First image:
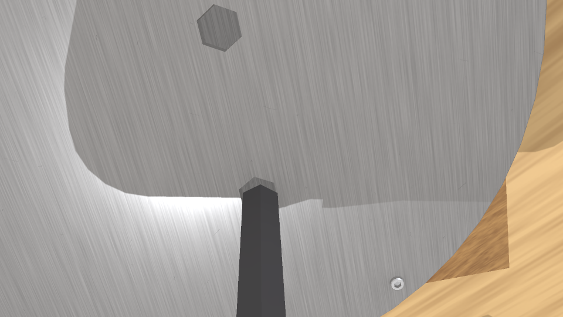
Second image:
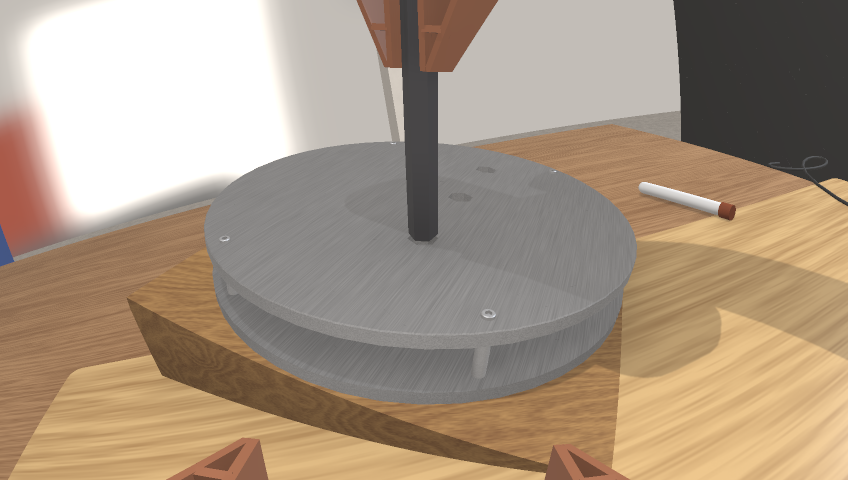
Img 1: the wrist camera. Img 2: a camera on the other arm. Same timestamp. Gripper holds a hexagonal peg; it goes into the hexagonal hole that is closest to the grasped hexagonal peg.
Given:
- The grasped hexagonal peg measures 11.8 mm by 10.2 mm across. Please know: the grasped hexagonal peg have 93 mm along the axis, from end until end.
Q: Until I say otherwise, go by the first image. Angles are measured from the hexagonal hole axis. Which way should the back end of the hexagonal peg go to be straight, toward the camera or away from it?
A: Toward the camera, by 9.0°.
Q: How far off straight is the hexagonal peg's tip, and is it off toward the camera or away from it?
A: 9.0°, toward the camera
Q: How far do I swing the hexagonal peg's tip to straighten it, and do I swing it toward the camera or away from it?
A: 9.0°, away from the camera
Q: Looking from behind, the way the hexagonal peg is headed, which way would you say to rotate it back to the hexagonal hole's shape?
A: Counterclockwise.
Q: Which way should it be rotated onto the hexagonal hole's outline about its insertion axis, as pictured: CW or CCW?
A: CCW
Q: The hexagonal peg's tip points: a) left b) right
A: a
